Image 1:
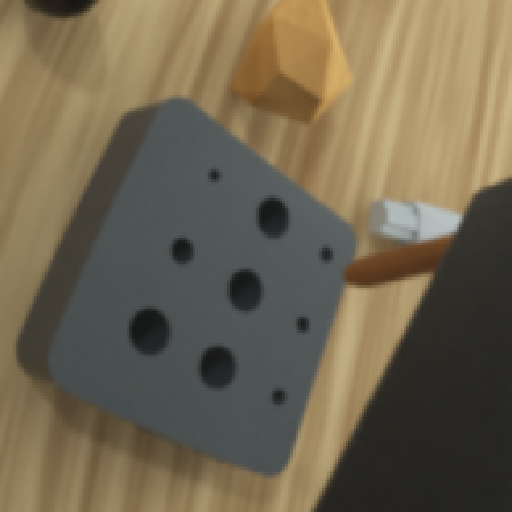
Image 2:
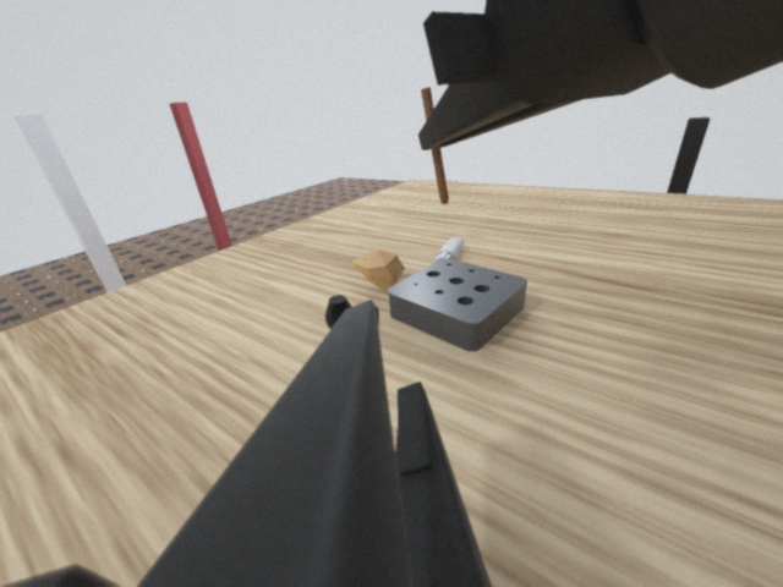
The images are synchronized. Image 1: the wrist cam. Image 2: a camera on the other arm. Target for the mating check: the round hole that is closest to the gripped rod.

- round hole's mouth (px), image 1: (182, 251)
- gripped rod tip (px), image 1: (350, 276)
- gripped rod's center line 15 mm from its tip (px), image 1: (413, 260)
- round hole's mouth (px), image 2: (439, 292)
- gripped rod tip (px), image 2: (445, 203)
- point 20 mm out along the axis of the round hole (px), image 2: (438, 267)
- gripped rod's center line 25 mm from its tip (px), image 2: (438, 162)
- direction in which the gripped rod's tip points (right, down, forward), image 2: [0.23, 0.89, 0.38]
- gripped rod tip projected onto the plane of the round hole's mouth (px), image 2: (445, 295)
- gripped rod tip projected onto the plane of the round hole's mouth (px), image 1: (166, 272)

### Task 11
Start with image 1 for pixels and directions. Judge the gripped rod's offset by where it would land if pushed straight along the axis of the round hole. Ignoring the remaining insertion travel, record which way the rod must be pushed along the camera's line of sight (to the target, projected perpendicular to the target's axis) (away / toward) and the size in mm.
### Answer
Away, 5 mm

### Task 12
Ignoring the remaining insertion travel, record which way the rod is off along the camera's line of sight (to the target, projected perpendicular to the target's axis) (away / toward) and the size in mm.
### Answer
Toward, 5 mm

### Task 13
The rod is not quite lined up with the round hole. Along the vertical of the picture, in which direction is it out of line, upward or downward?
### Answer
Downward

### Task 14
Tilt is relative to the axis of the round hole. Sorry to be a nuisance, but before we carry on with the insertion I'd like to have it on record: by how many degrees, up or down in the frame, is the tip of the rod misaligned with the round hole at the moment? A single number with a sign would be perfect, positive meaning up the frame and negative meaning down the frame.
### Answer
-10°

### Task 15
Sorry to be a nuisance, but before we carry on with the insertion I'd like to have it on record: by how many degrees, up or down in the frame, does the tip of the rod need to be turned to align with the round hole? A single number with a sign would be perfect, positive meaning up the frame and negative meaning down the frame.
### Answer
+10°

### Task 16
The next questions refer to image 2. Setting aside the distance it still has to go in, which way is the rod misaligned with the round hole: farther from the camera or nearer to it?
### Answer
Nearer

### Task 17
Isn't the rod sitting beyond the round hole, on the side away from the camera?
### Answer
No

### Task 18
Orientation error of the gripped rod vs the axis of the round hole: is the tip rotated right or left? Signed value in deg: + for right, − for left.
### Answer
9

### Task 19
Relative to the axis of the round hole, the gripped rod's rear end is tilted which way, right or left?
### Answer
left
